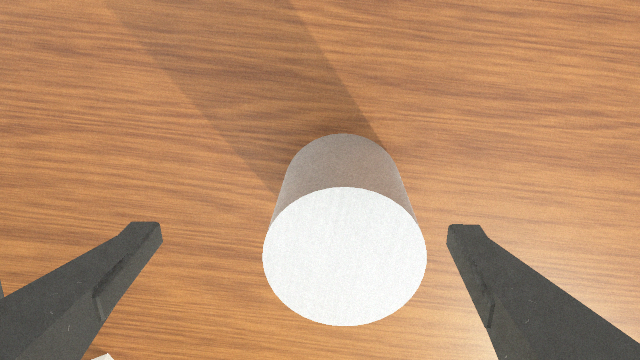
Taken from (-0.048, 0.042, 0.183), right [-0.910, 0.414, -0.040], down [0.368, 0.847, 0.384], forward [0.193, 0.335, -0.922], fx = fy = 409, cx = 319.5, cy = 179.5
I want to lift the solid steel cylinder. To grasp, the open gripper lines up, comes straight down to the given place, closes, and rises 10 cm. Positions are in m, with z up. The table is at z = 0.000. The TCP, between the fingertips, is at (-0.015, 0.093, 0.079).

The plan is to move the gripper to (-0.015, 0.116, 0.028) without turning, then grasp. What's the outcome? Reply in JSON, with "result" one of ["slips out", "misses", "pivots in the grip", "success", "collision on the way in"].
{"result": "success"}
